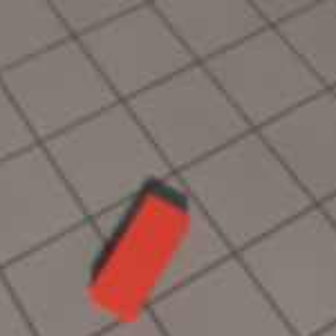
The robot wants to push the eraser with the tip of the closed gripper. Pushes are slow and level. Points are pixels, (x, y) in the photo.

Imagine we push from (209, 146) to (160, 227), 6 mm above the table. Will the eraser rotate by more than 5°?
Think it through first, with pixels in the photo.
In the photo, it goes mostly down.
The center of mass is at (141, 258).
The push's line passes through the center of mass.
Pushing down, through the center of mass, slides it with almost no turn.
Answer: No
